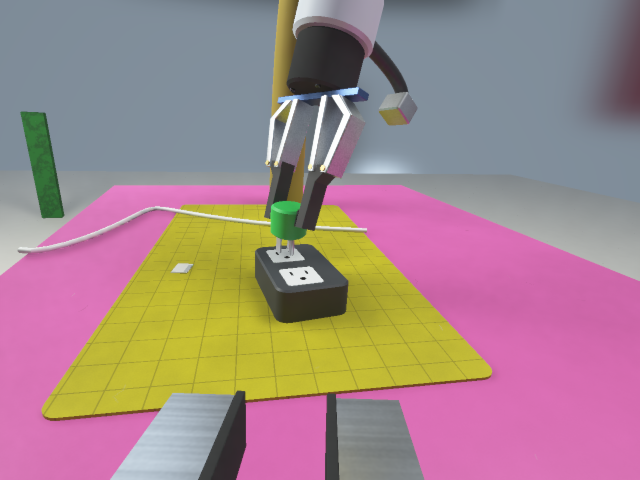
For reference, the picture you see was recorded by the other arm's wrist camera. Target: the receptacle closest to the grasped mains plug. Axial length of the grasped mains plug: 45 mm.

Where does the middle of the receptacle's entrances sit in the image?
(285, 254)
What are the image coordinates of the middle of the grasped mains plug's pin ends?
(287, 252)
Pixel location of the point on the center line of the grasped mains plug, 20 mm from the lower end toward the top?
(288, 232)
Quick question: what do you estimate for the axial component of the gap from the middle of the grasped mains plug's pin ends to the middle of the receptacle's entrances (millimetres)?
1
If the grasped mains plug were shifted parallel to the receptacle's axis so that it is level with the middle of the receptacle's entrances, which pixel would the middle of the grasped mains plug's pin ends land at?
(287, 253)
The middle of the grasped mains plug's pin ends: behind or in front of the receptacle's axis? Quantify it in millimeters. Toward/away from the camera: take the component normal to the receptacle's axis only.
Hard to tell from this view: probably between 4 mm in front and 7 mm behind. I'd look again from closer, or from another side.
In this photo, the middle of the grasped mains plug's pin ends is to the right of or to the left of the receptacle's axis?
Right
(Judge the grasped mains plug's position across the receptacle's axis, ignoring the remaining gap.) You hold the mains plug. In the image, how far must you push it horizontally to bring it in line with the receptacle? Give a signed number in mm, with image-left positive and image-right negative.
+2 mm
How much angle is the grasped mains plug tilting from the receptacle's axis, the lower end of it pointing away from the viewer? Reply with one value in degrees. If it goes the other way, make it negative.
+4
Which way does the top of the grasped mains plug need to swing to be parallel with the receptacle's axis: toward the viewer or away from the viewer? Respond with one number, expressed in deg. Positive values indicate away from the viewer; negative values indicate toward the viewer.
+4
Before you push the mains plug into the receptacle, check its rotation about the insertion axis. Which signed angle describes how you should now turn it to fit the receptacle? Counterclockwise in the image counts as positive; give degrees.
-20°
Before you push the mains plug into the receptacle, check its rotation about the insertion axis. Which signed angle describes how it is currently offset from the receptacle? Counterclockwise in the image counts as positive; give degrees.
+20°
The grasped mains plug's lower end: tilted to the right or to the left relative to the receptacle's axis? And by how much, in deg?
1 deg left
